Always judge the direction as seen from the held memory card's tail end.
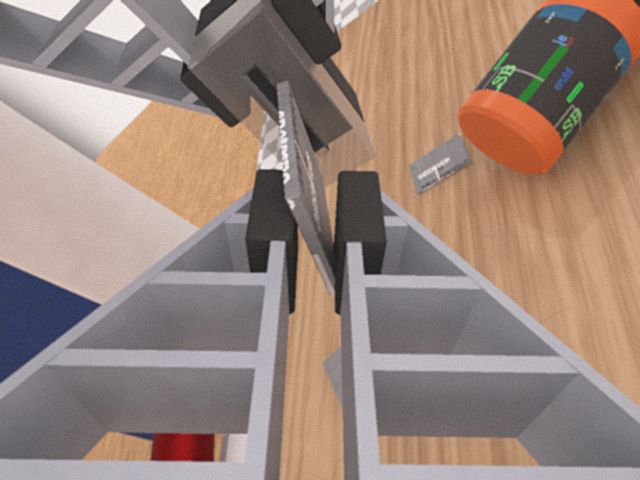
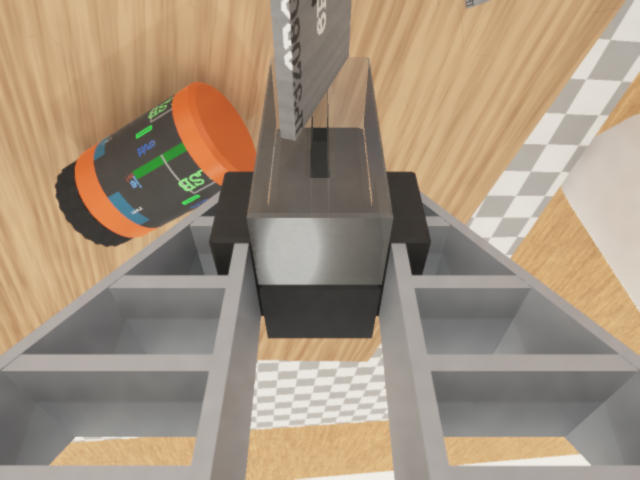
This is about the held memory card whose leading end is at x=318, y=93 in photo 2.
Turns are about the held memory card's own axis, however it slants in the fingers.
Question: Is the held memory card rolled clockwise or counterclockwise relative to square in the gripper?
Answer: Counterclockwise

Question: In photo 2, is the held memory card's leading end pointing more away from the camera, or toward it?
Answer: Away

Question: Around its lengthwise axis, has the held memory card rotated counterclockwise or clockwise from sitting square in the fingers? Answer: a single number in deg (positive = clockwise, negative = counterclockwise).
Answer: -16.8
